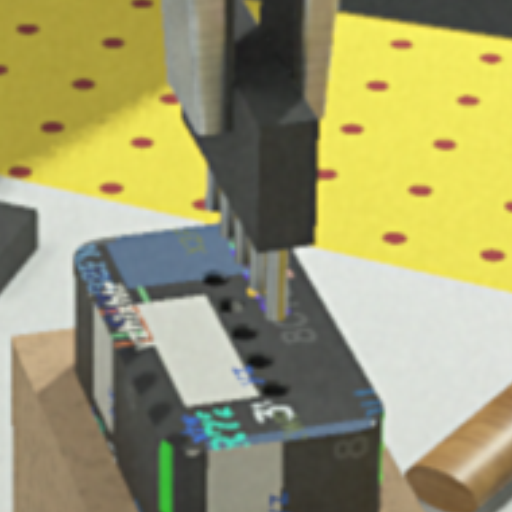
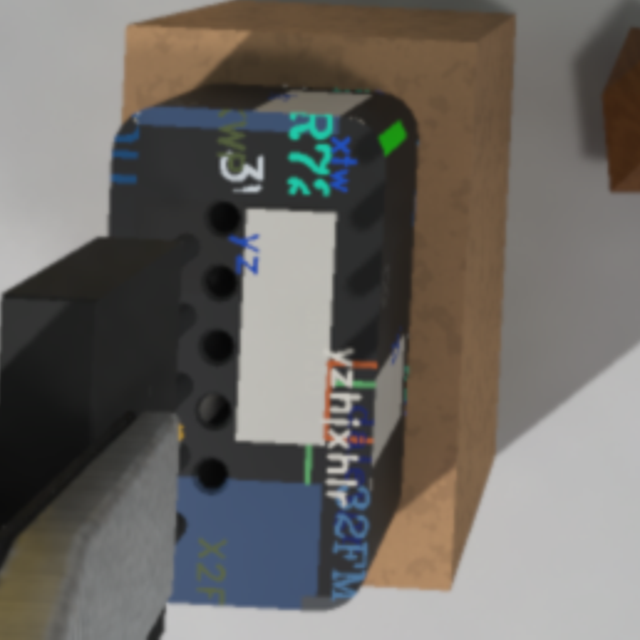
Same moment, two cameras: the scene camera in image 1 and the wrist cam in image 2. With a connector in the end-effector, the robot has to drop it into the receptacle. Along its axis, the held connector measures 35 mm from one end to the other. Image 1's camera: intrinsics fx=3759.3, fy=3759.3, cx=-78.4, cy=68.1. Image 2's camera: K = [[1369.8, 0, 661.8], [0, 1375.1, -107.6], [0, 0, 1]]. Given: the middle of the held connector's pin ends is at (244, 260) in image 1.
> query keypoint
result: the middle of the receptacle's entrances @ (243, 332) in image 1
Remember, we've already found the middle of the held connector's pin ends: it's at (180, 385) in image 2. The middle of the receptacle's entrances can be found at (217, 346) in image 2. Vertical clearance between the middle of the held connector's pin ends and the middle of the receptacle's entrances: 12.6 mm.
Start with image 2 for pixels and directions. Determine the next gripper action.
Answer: It's lined up and straight, so guide it straight in.
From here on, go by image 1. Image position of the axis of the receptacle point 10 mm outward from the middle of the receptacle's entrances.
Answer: (245, 276)
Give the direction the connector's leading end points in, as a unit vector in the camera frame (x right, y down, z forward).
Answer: [0.02, 0.88, 0.48]
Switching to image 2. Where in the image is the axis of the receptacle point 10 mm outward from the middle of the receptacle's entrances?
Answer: (188, 375)
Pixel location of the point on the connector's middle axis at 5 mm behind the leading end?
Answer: (163, 402)
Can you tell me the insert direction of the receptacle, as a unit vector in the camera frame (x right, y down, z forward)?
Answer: [0.02, 0.00, 1.00]
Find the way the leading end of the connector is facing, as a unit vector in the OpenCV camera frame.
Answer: [0.01, 0.00, 1.00]
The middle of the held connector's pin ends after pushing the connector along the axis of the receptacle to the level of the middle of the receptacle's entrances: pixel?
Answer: (217, 349)
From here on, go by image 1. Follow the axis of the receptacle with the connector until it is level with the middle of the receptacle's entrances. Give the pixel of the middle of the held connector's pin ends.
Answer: (243, 330)
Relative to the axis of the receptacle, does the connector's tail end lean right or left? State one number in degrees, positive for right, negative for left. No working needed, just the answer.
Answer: -0.1
